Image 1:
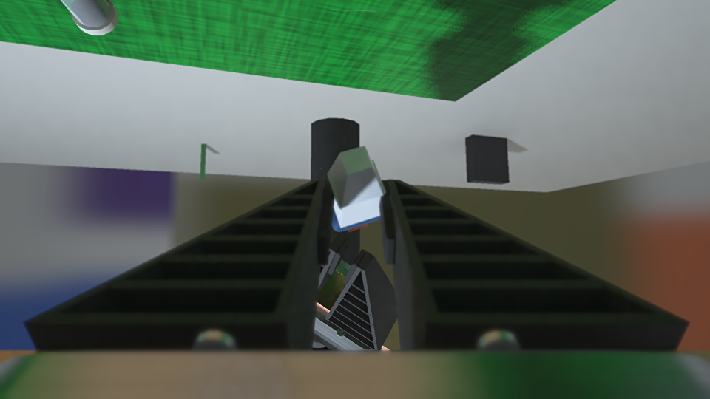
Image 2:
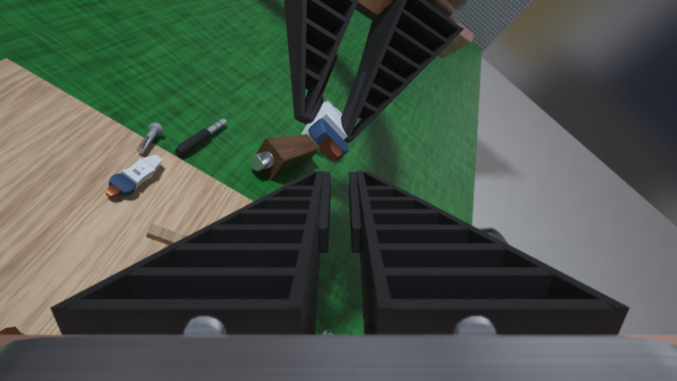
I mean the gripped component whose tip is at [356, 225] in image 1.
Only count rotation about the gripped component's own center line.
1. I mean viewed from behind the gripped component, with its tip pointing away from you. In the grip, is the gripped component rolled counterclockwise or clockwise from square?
Counterclockwise
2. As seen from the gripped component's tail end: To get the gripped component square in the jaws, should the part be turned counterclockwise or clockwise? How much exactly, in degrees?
Clockwise, 18 deg
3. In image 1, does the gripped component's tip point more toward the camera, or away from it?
Away
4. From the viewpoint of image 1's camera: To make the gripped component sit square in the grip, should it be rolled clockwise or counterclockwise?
Clockwise
